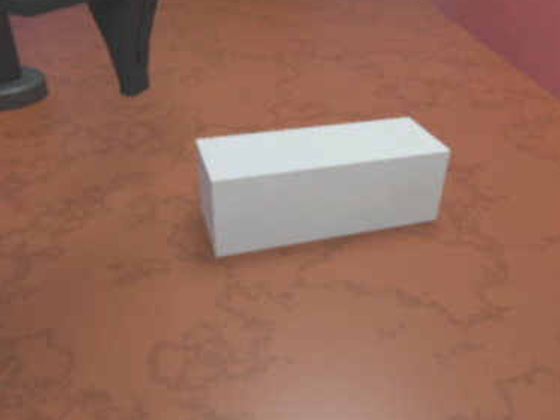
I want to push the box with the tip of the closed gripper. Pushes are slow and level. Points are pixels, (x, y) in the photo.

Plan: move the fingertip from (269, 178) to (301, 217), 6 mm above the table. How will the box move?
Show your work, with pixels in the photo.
In the photo, it goes mostly down.
The center of mass is at (320, 181). Projected to the push's height, it's at (319, 207).
The push's line passes left of the center of mass.
Pushing down, left of the center of mass, turns it counterclockwise.
Answer: It slides, and turns counterclockwise by about 30° (seen from above).
